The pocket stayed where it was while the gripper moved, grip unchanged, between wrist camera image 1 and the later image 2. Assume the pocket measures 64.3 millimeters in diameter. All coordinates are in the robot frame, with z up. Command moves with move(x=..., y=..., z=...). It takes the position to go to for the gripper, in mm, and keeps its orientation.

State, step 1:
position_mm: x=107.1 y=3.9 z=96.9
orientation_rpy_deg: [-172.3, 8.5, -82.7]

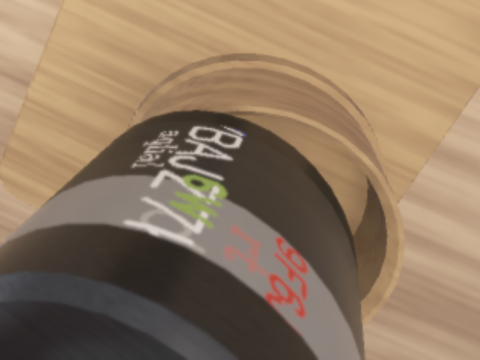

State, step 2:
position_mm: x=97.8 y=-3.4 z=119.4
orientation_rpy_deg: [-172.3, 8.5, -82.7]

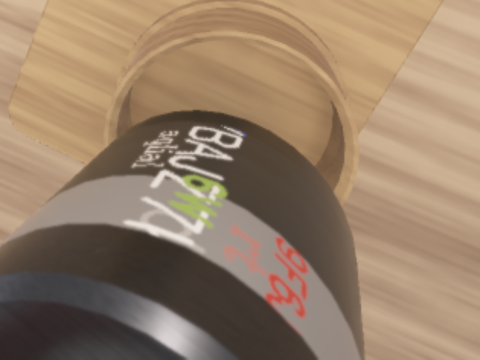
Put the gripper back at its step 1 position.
move(x=107.1, y=3.9, z=96.9)
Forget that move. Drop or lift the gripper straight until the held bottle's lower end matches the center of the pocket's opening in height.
move(x=97.8, y=-3.4, z=88.7)
